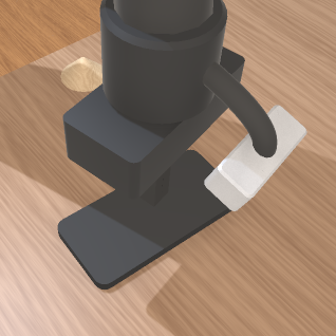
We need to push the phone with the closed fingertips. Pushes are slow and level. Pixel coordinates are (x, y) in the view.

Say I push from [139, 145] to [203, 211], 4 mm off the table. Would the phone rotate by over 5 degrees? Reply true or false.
true
